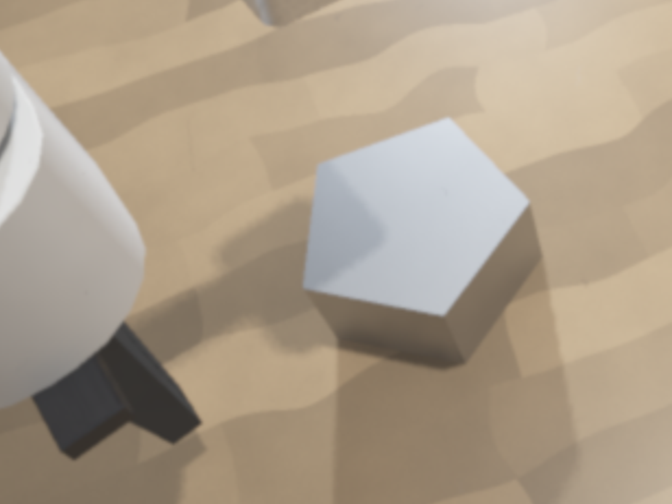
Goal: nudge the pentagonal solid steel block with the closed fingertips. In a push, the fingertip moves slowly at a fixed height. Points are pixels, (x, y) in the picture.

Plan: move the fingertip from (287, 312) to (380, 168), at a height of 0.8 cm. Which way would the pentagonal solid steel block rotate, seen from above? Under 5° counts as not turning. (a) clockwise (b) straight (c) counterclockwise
a
